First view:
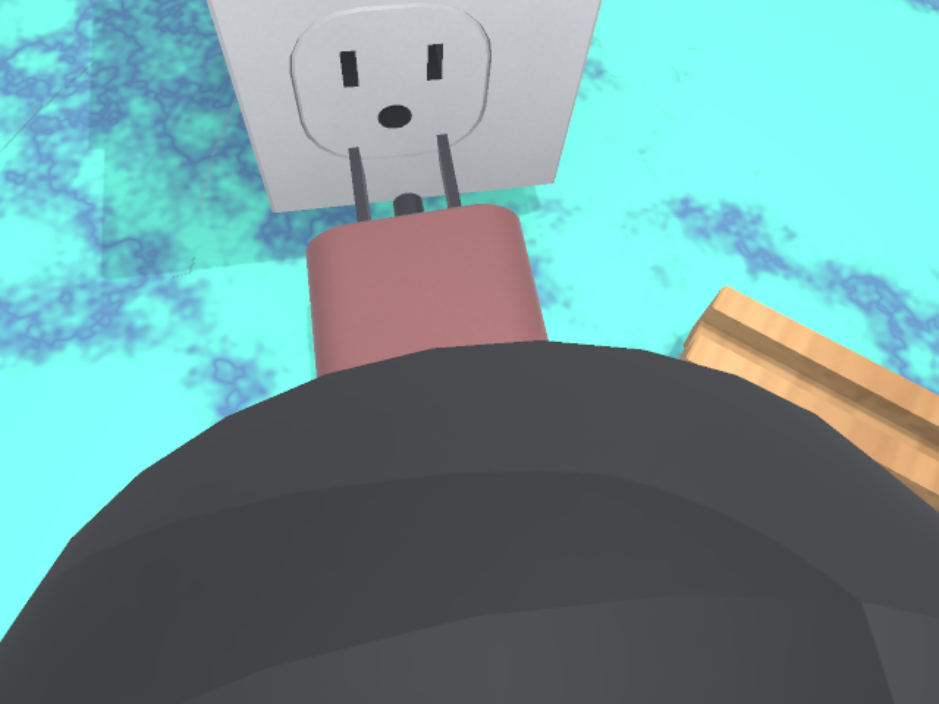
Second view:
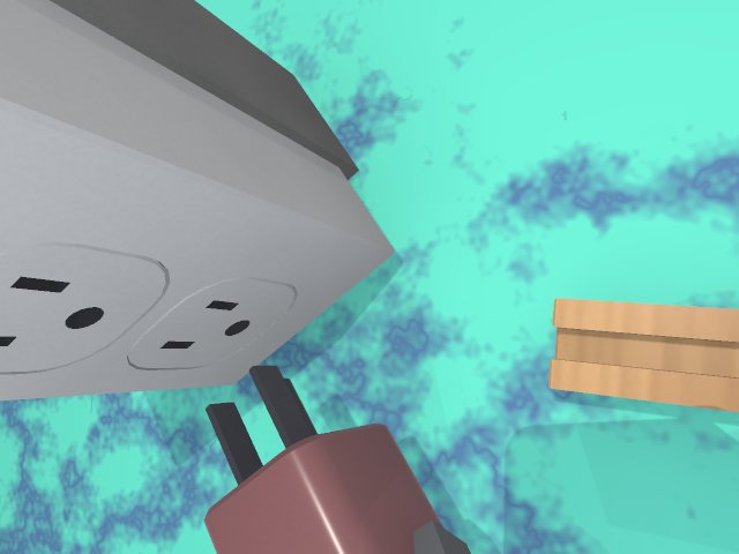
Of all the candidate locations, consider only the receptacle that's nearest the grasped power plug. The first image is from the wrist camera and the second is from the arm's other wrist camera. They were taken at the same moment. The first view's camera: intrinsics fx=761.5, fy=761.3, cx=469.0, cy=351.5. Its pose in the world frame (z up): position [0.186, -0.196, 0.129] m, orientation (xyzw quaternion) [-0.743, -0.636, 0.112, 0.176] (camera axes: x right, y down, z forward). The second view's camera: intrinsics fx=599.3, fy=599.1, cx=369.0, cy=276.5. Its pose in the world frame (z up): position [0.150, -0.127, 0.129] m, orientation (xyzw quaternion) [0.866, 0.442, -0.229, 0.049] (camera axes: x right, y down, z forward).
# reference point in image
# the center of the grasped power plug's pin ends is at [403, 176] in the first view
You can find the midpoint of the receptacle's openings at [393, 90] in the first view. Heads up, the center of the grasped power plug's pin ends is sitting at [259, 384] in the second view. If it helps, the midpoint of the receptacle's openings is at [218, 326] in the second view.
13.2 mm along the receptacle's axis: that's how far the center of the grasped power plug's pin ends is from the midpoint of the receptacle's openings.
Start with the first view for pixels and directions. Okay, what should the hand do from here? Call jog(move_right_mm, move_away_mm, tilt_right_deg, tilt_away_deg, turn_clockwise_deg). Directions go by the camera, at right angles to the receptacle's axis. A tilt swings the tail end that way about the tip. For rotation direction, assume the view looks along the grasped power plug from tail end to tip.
jog(0.6, -3.9, 0, 3, 4)
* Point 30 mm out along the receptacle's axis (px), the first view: [420, 257]
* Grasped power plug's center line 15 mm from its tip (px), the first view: [416, 258]
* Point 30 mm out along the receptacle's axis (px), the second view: [288, 464]
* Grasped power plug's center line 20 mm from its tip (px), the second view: [304, 479]
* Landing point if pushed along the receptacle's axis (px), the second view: [230, 328]
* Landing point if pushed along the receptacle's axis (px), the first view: [392, 108]
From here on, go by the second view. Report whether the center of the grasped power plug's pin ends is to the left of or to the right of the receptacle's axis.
Right
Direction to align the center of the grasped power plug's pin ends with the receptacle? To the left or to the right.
Left
